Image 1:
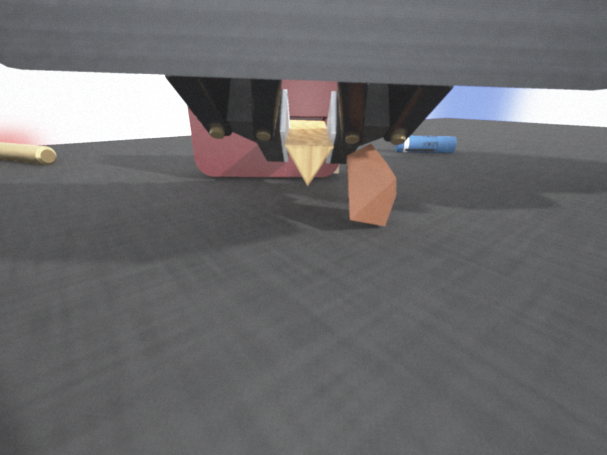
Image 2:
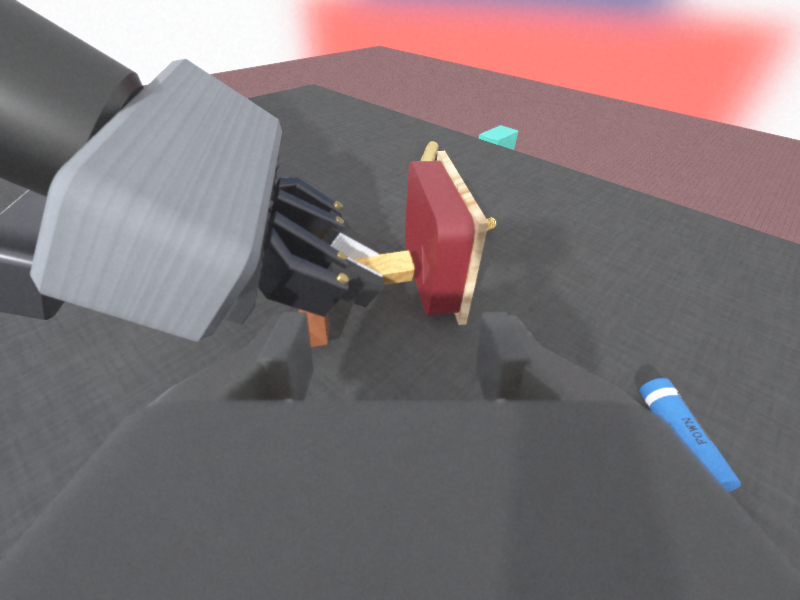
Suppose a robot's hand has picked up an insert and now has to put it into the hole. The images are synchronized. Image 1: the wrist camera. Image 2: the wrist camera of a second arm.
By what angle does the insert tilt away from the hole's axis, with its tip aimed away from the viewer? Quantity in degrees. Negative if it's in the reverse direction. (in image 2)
-3
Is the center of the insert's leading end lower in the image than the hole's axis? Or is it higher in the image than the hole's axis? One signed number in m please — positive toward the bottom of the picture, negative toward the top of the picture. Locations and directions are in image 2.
0.0000
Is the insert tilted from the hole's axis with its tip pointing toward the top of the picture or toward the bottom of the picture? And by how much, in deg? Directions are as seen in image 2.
Up, 4 degrees
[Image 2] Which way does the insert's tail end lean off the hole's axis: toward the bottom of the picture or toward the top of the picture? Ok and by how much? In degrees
Down, 4 degrees
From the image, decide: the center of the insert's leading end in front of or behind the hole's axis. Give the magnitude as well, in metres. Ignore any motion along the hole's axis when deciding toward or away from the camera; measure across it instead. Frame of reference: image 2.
In front, 0.0002 m
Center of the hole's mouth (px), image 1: (306, 129)
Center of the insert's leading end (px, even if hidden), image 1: (306, 130)
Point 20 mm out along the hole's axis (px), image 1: (306, 134)
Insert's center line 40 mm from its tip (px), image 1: (308, 152)
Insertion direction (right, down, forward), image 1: [-0.01, -0.41, 0.91]
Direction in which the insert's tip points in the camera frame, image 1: [-0.02, -0.49, 0.87]
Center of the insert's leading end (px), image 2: (412, 266)
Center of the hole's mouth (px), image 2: (424, 266)
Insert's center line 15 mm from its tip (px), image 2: (383, 271)
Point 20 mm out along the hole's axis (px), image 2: (386, 268)
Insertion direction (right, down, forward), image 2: [0.99, -0.08, 0.13]
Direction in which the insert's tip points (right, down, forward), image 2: [0.99, -0.15, 0.07]
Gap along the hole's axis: 0.0063 m
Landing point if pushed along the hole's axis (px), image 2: (424, 266)
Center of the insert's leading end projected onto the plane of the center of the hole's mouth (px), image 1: (306, 129)
